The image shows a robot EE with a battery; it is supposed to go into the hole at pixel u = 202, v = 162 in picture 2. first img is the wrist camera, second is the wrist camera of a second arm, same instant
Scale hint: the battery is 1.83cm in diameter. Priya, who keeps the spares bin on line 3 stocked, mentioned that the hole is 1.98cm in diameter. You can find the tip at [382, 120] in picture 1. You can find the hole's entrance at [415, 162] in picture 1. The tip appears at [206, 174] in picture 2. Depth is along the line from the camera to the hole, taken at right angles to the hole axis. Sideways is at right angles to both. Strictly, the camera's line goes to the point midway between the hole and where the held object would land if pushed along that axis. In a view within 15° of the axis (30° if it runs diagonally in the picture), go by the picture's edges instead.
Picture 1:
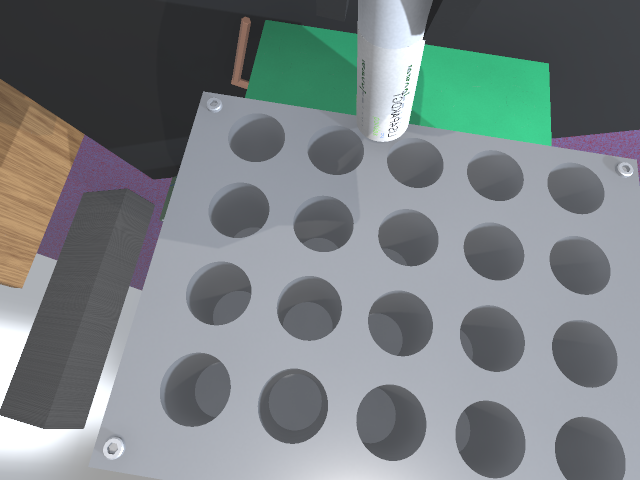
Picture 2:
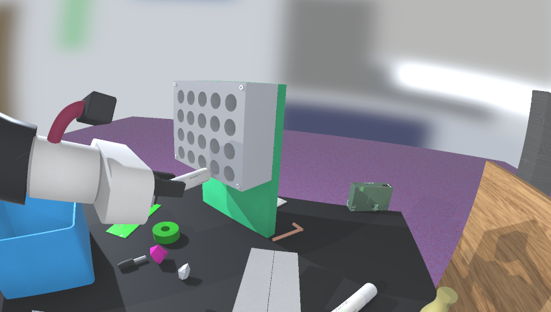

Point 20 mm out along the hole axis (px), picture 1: [431, 128]
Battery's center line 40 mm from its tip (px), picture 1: [392, 25]
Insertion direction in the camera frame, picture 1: [-0.04, 0.33, 0.94]
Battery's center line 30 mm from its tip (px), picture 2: [188, 180]
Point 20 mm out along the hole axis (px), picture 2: [189, 165]
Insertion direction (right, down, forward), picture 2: [0.63, -0.18, 0.75]
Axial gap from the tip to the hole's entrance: 2.8 mm
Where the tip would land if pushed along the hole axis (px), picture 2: [208, 173]
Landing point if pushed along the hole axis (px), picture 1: [381, 125]

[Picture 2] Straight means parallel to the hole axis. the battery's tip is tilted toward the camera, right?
no

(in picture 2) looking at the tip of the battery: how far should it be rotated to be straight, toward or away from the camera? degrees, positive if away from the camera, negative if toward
-5.7°

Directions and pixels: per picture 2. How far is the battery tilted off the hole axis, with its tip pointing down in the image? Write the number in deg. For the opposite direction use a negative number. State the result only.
-3.2

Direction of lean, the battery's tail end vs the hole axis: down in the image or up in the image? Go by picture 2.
Down

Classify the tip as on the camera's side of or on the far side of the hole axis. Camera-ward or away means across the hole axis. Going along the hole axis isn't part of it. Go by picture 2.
Camera's side

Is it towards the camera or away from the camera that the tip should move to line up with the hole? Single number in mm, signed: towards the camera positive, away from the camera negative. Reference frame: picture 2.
-7.0
